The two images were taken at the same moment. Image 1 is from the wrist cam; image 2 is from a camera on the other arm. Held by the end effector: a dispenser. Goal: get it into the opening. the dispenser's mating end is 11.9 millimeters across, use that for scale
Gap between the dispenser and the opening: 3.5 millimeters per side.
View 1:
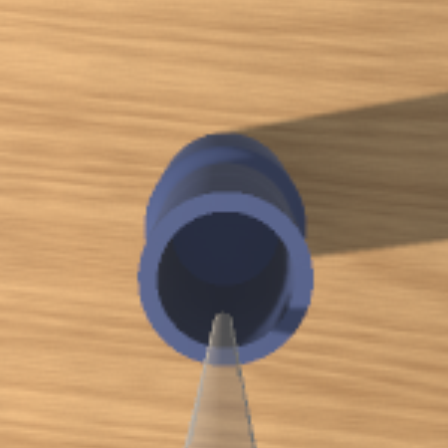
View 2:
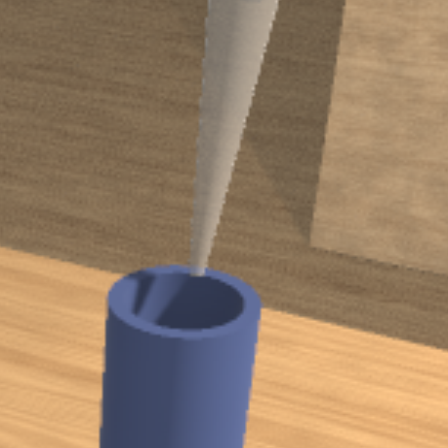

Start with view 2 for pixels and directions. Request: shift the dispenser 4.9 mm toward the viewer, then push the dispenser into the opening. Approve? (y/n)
No. Tilt the dispenser's rear end 4° to the left and 16° toward the viewer, pivoting on its tip. Then make that move, and guide it straight in.
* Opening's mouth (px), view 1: [225, 280]
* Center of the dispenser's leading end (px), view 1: [223, 320]
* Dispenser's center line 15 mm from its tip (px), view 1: [221, 376]
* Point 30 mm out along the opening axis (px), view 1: [225, 325]
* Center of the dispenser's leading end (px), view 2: [195, 275]
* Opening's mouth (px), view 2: [184, 300]
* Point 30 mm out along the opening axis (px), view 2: [200, 118]
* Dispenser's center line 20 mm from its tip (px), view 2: [217, 148]
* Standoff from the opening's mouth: 2.1 mm
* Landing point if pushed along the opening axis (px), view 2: [194, 286]
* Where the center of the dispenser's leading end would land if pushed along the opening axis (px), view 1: [223, 317]
